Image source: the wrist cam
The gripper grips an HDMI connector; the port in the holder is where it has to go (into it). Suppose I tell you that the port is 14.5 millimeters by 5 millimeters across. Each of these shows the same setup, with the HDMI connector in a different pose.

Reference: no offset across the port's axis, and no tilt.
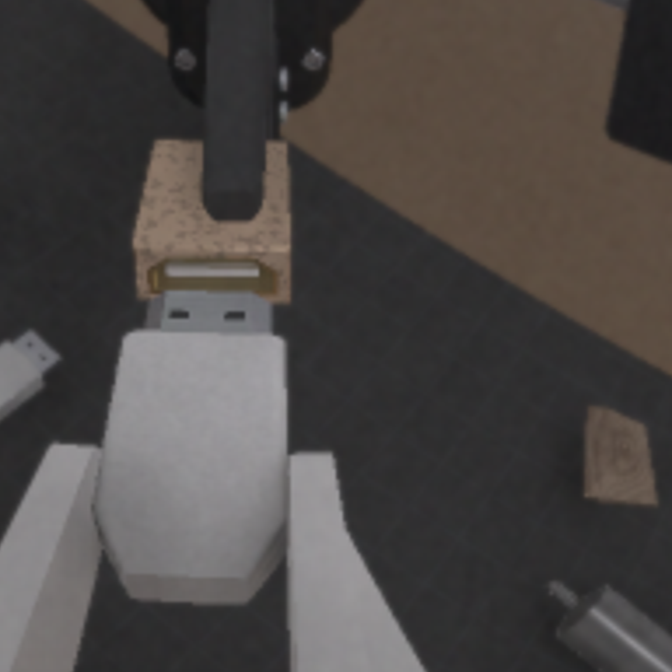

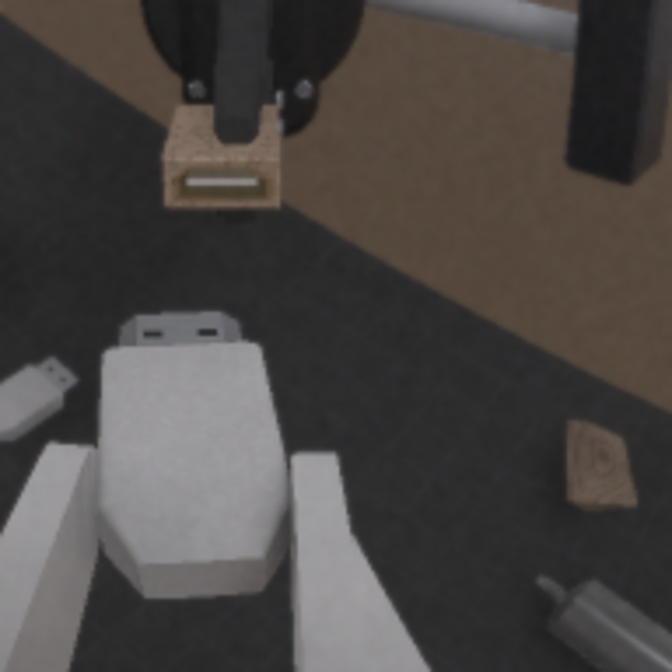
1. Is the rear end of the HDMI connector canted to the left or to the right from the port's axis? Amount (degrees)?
right, 8°
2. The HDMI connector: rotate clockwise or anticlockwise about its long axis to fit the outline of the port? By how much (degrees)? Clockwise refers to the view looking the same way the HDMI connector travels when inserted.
anticlockwise, 1°

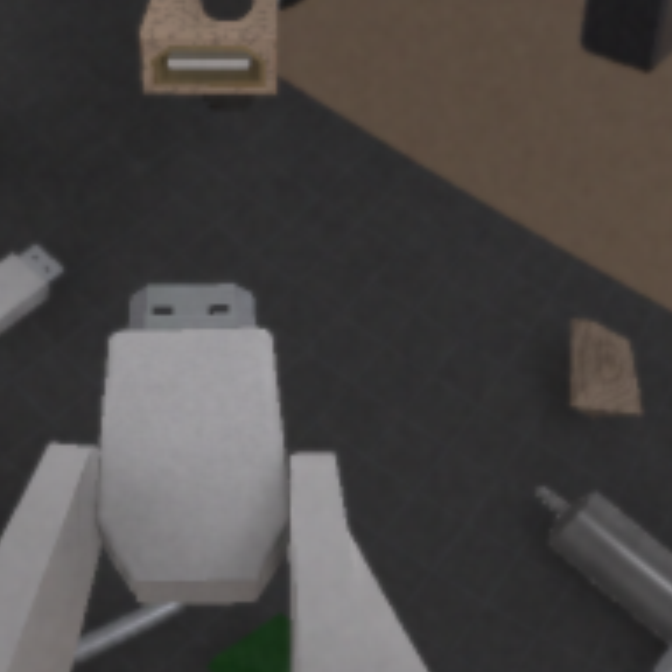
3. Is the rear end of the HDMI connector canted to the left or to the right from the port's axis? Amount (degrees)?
right, 5°
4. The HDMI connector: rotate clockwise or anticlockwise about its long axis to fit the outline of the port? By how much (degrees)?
0°

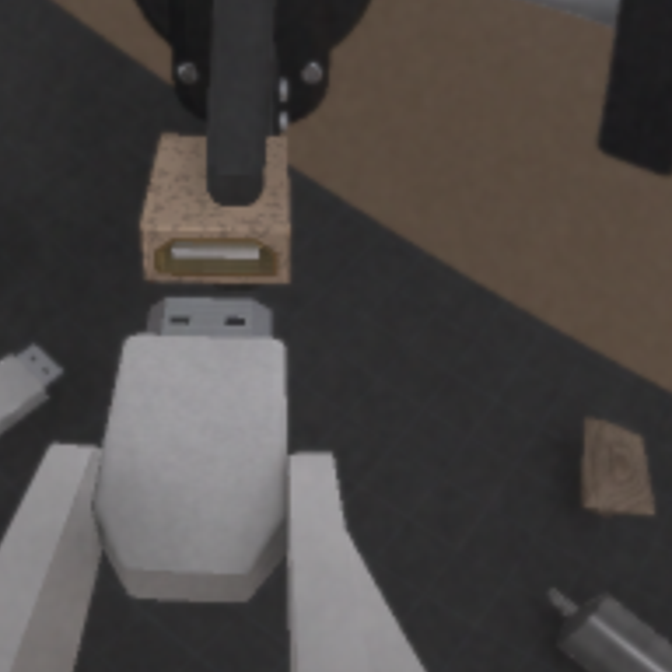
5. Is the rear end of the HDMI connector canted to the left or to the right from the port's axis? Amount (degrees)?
0°
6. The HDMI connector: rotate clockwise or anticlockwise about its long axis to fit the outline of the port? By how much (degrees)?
0°

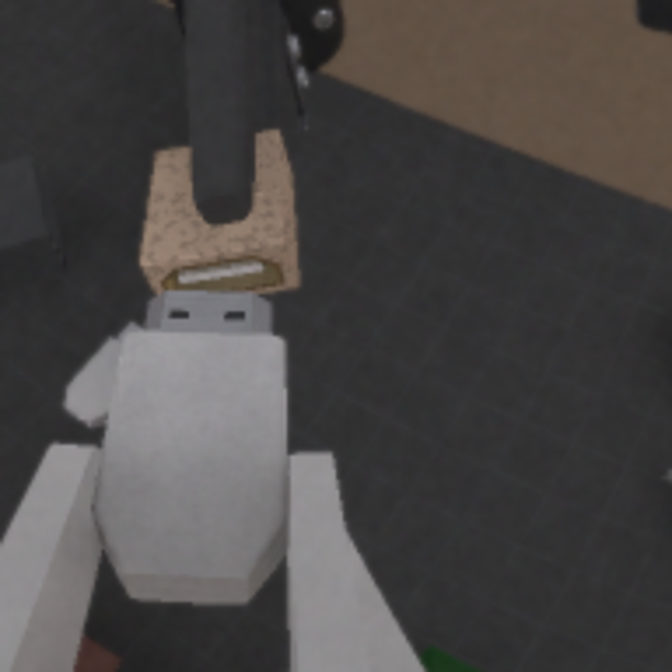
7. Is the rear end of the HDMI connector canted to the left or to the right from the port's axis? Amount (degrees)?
left, 1°
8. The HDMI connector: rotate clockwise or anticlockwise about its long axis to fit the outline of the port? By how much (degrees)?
anticlockwise, 14°

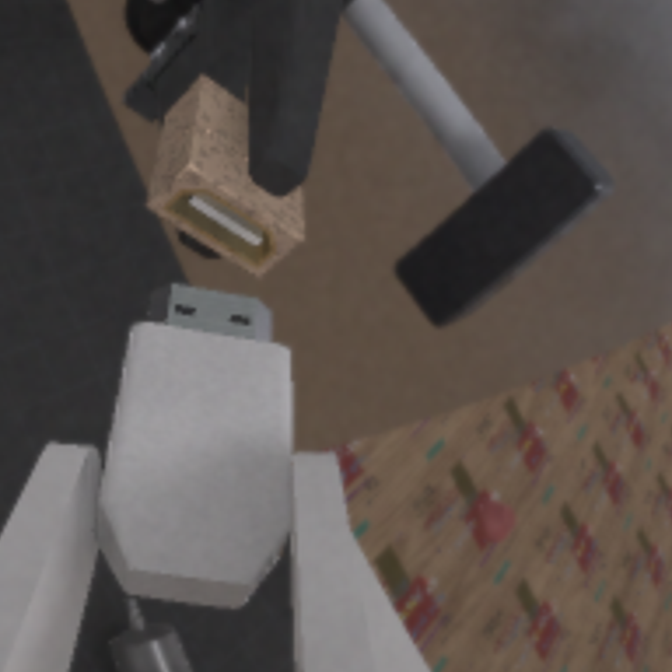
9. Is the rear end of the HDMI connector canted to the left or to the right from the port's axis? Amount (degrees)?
0°
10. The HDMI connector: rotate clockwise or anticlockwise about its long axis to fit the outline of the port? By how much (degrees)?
clockwise, 28°

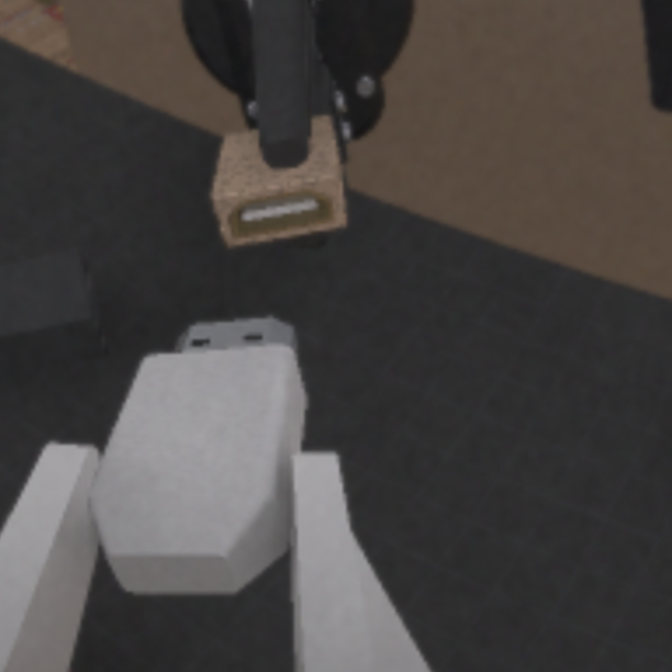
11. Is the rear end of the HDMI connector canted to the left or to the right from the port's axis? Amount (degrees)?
left, 4°
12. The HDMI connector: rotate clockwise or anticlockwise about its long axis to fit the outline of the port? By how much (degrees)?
anticlockwise, 1°

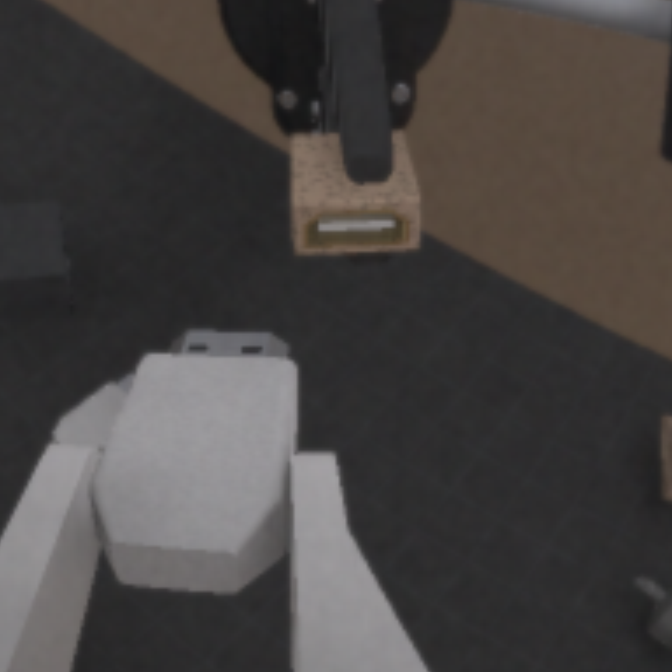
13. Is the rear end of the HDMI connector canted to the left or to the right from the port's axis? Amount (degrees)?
left, 2°
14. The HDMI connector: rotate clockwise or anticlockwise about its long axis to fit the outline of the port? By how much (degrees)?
0°
